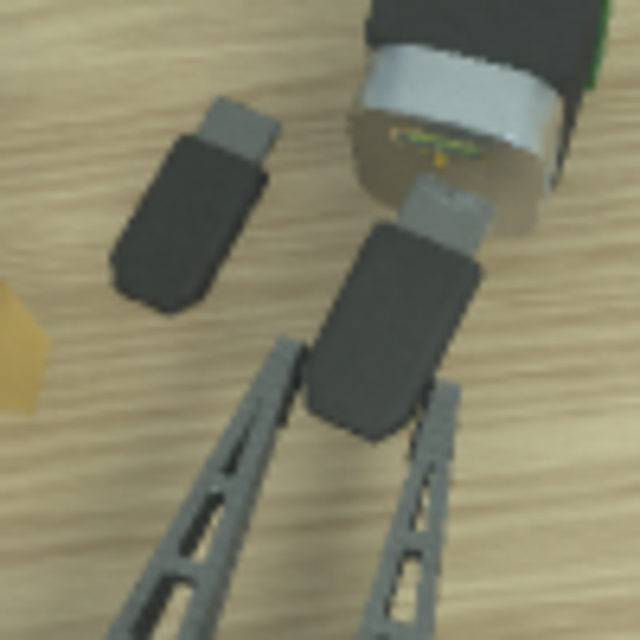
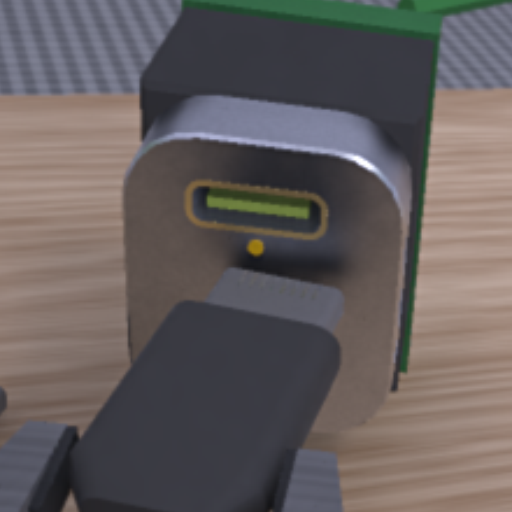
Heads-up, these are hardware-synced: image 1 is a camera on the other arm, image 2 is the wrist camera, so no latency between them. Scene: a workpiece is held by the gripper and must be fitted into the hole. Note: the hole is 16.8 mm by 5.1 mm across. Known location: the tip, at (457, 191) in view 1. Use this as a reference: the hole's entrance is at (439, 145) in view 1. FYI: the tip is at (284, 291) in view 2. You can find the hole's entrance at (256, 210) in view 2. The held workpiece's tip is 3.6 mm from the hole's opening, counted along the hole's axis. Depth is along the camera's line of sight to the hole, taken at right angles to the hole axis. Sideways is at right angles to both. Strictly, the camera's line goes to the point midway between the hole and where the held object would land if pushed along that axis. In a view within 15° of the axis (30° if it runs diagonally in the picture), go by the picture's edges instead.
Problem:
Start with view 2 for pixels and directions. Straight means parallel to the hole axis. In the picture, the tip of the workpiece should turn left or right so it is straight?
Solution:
left

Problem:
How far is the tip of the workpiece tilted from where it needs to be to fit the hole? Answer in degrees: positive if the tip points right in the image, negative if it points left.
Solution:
+8°

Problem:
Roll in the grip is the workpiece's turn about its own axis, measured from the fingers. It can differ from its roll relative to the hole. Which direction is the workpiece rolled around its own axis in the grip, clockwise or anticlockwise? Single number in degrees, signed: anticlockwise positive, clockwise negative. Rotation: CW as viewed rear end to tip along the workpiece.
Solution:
0

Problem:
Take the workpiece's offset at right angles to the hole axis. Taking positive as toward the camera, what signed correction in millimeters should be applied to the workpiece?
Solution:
+8 mm

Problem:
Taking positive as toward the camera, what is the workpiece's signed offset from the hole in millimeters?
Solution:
-8 mm

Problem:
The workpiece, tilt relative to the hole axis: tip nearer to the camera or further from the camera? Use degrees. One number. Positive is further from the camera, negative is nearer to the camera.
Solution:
-5

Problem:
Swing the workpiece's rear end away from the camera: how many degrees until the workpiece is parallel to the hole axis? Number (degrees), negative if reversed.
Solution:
-5
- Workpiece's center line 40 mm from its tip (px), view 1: (363, 381)
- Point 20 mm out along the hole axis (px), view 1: (407, 244)
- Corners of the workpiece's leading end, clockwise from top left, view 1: (416, 170), (498, 203), (498, 213), (418, 179)
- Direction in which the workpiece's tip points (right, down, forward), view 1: [0.43, -0.87, 0.24]
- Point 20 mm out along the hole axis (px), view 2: (230, 283)
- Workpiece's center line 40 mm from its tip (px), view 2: (176, 475)
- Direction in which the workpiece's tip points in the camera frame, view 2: [0.15, -0.61, 0.78]
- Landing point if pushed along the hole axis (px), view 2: (288, 279)
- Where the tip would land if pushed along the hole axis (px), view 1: (462, 174)
